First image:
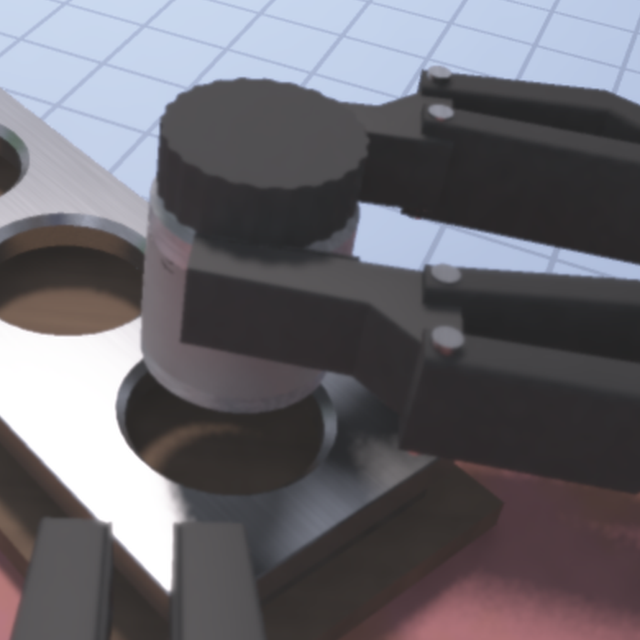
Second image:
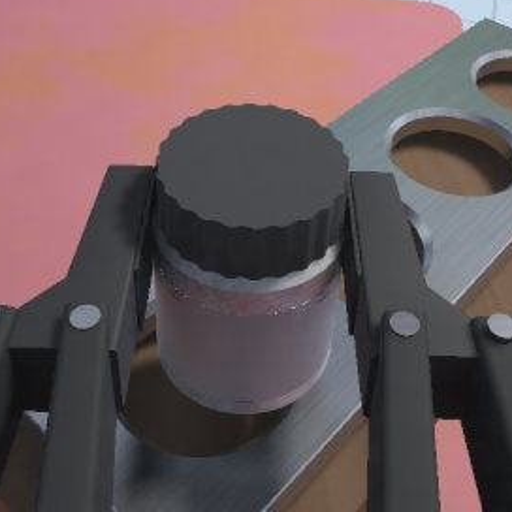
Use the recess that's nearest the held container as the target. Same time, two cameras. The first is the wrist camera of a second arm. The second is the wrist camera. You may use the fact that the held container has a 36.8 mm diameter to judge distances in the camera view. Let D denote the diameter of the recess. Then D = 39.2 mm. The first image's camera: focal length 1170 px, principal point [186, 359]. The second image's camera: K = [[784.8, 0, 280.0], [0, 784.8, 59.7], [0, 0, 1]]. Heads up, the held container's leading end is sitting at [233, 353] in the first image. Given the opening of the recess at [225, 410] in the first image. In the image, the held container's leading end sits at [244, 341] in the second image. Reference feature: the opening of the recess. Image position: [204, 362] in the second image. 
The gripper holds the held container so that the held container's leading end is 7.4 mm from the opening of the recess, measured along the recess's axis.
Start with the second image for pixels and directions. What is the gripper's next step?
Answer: Shift the held container 8.5 mm to the left. Then guide it straight in.
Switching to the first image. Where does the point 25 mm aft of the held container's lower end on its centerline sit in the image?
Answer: [248, 250]
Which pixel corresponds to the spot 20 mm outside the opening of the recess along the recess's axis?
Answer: [236, 333]
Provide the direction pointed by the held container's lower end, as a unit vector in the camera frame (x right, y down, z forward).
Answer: [-0.07, 0.74, 0.67]
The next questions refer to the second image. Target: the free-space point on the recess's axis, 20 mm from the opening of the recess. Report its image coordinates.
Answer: [204, 300]
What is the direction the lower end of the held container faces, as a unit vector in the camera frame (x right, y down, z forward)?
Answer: [-0.06, 0.84, 0.53]
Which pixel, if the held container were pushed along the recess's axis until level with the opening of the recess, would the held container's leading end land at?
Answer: [243, 363]
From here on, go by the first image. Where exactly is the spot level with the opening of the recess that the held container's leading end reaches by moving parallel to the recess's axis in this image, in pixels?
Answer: [230, 381]
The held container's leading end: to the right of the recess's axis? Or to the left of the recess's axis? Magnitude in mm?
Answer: 0.1 mm right
